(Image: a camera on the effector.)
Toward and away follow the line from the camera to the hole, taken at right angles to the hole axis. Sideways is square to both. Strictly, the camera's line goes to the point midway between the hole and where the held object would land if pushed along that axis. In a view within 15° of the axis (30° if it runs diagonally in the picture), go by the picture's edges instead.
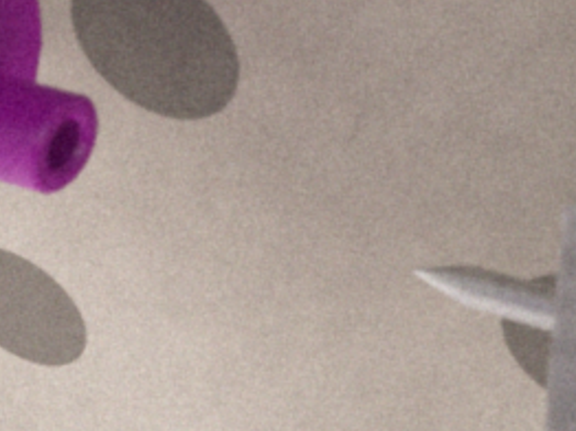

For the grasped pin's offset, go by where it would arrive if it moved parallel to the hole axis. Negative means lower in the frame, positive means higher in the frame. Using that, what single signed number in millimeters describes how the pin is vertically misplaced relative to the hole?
-2.1 mm
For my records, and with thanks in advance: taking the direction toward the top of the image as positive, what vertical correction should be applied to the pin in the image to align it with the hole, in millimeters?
+2.1 mm
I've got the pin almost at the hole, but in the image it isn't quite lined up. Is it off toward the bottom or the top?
bottom
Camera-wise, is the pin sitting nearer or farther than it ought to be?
farther
